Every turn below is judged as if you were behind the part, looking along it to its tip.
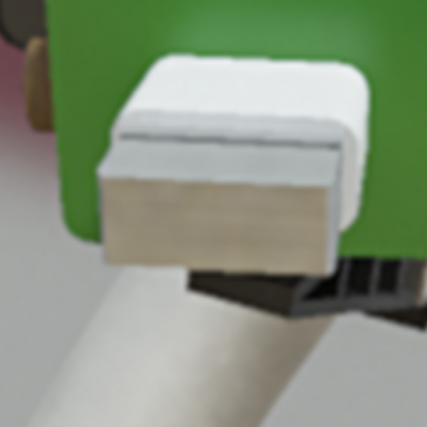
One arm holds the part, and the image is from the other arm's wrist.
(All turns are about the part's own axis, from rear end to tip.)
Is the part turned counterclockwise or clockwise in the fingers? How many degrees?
7 deg clockwise
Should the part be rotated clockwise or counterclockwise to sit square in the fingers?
counterclockwise
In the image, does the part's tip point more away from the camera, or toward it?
toward
